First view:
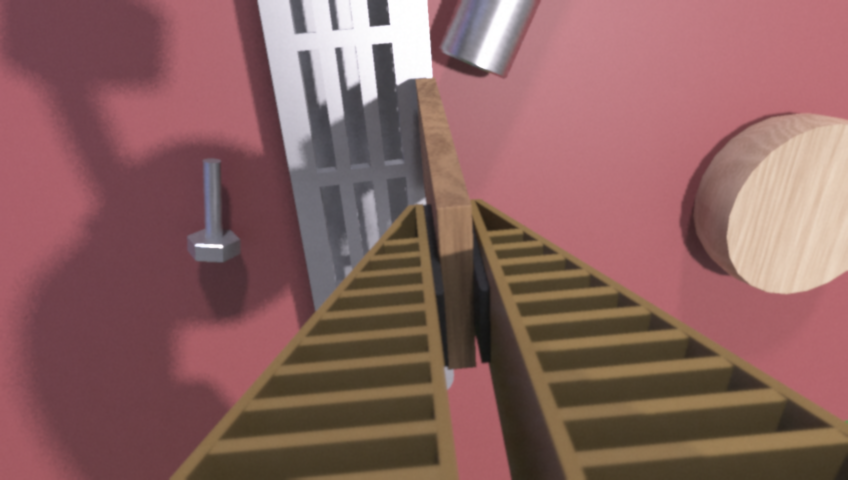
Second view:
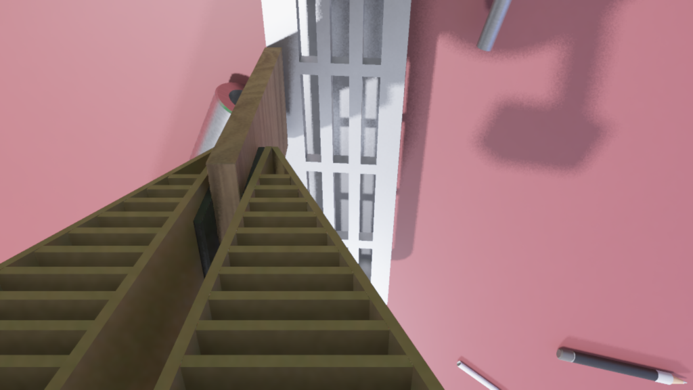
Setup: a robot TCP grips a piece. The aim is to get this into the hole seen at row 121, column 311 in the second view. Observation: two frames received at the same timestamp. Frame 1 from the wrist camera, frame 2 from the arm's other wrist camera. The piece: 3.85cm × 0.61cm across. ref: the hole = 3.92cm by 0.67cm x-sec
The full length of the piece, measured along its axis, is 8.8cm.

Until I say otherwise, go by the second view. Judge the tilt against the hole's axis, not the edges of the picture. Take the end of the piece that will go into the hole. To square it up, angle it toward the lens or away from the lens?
Toward the lens
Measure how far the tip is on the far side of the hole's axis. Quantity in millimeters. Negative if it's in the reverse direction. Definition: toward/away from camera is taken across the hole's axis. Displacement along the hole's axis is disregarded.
-5.9
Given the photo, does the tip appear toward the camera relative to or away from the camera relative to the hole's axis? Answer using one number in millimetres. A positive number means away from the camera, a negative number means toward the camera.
-5.9
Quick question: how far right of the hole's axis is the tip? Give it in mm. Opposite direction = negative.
-15.1
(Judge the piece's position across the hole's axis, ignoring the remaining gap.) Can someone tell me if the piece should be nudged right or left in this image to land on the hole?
It should be nudged right.
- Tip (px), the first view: (429, 136)
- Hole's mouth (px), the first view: (388, 106)
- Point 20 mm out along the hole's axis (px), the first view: (393, 117)
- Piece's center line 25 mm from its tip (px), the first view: (434, 166)
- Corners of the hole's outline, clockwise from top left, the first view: (371, 43), (392, 41), (404, 163), (384, 165)
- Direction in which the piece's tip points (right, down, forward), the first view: [-0.06, -0.51, 0.86]
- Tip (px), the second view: (277, 98)
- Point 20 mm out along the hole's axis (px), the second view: (303, 149)
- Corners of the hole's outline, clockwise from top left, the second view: (300, 74), (318, 75), (321, 162), (305, 161)
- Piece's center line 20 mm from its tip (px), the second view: (270, 119)
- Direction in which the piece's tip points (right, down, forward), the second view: [0.00, -0.52, 0.85]
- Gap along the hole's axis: 2.8 mm
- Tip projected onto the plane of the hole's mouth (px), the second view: (278, 95)
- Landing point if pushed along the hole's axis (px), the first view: (428, 134)
